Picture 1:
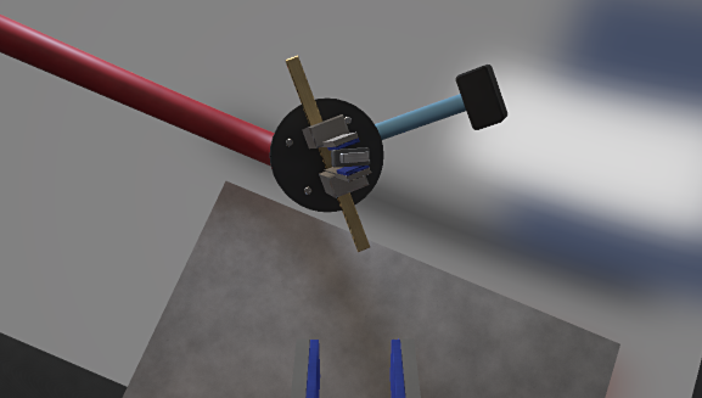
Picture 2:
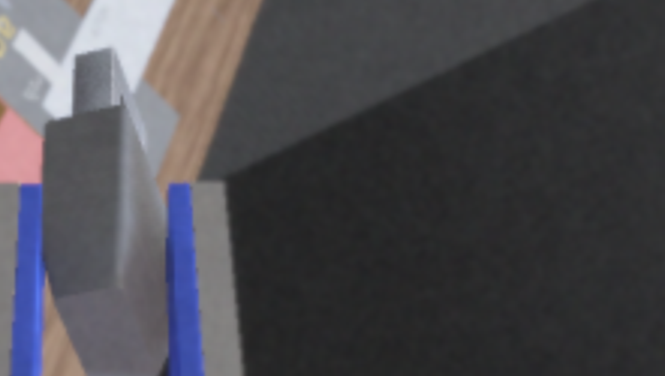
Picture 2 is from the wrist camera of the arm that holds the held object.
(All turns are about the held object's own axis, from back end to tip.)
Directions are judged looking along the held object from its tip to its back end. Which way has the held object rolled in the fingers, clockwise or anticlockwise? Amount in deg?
Clockwise, 17°

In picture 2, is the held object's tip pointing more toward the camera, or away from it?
Away

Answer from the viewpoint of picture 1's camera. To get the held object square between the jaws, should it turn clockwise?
No

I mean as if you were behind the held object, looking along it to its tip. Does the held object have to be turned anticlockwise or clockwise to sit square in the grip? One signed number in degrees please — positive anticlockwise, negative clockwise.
-17

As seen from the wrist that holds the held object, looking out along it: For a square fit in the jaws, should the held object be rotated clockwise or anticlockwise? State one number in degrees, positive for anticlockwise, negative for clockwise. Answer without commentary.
-17
